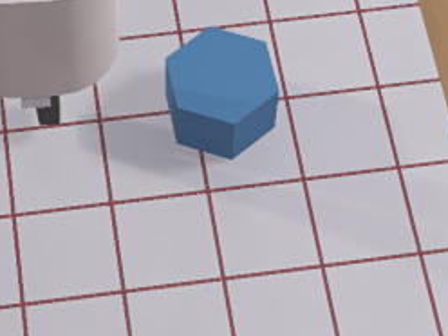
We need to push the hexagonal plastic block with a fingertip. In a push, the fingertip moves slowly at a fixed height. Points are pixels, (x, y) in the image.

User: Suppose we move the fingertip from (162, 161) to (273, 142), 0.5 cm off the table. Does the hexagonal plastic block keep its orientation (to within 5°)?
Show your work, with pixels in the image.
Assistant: In the image, it goes mostly right.
The center of mass is at (221, 93). Projected to the push's height, it's at (220, 104).
The push's line passes below the center of mass.
Pushing right, below the center of mass, turns it counterclockwise.
Answer: No
